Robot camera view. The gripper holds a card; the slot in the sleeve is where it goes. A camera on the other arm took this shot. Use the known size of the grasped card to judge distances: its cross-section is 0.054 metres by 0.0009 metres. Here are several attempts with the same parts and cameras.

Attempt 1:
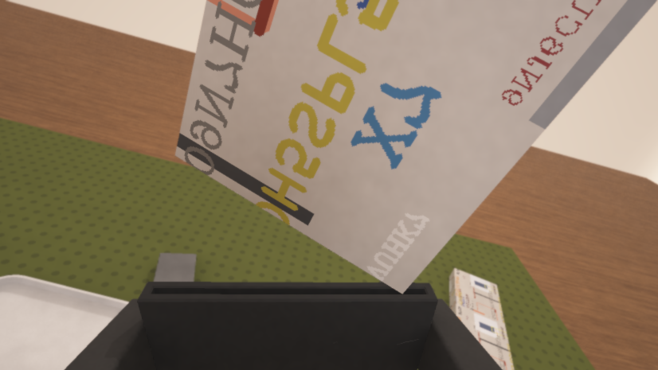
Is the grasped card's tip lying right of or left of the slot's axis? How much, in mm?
2 mm left
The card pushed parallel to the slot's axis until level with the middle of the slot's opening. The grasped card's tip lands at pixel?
(285, 266)

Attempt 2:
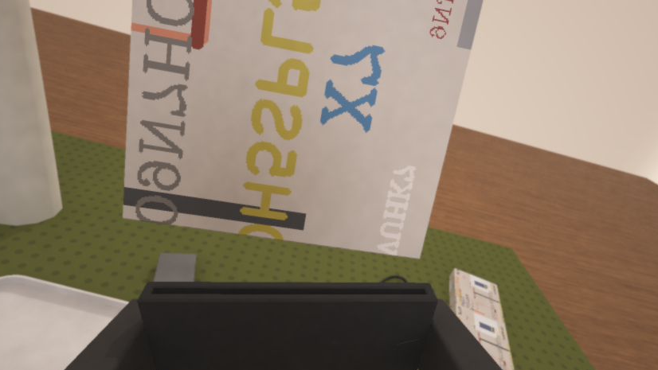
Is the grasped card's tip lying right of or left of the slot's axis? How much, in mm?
3 mm left
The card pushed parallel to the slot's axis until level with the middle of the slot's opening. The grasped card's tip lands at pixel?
(278, 289)

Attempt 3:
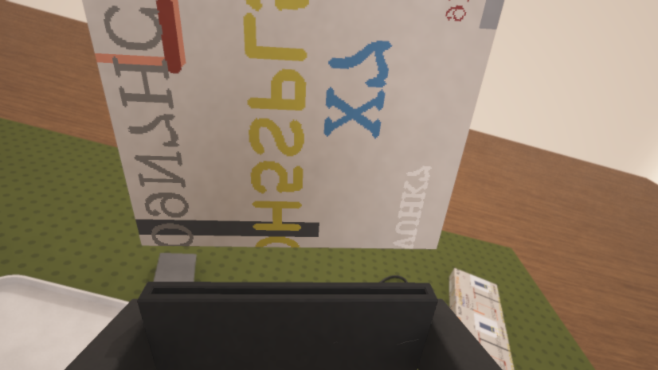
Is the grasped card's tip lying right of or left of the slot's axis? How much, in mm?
0 mm
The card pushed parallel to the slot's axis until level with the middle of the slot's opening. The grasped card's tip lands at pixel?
(293, 290)

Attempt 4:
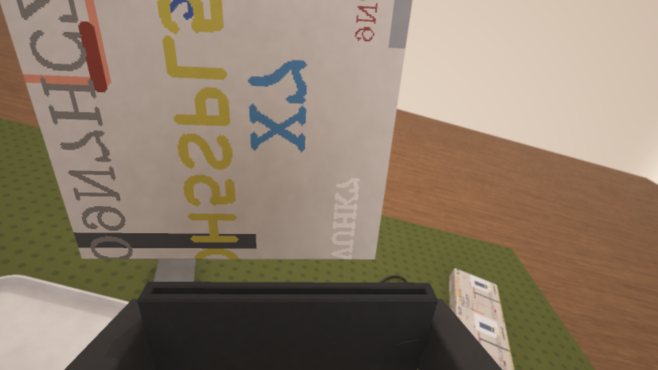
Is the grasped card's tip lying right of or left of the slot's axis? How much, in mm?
11 mm left
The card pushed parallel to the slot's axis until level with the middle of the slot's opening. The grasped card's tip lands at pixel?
(236, 287)
